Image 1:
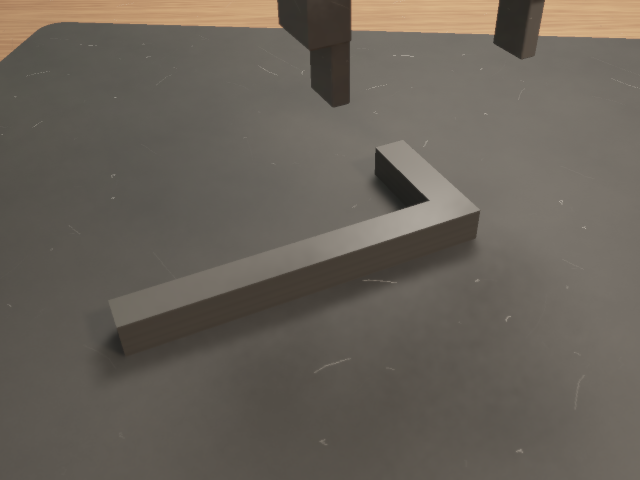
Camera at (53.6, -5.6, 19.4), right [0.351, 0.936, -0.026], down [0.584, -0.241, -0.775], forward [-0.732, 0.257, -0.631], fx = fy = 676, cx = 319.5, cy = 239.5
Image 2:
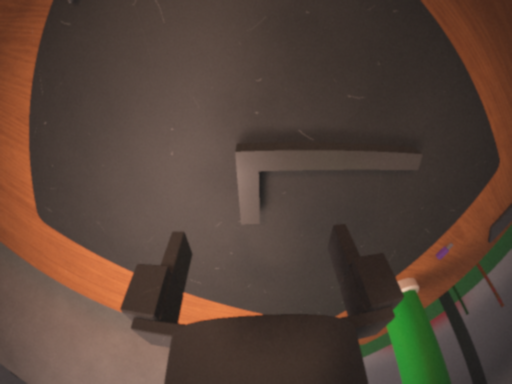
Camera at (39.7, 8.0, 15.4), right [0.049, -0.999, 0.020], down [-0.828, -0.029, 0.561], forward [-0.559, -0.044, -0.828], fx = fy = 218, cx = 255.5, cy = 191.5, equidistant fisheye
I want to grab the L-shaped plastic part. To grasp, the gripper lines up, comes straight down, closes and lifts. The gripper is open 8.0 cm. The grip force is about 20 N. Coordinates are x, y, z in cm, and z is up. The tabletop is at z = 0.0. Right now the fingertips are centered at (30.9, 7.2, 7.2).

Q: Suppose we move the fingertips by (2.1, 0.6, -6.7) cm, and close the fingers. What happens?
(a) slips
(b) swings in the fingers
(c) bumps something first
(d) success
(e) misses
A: c

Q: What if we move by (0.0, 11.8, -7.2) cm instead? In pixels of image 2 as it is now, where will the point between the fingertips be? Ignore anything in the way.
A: (126, 173)

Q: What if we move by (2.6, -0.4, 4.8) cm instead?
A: (281, 295)

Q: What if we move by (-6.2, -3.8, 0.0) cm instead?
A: (304, 294)

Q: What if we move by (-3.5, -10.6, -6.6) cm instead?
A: (362, 214)
